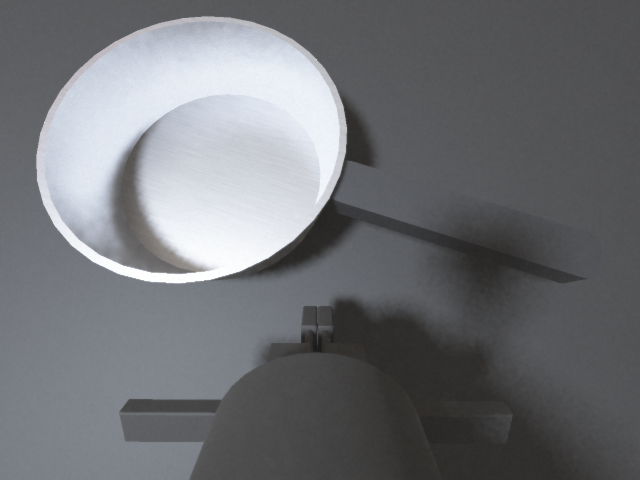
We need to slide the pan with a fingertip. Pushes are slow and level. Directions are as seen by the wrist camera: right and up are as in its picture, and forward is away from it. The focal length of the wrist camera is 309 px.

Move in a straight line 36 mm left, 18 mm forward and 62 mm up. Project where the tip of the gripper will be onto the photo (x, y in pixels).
(248, 202)

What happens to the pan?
It slides along with almost no turn.

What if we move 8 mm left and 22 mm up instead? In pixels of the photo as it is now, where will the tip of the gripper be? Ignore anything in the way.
(299, 284)

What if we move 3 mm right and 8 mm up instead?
(323, 314)

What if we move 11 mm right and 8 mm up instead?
(340, 314)
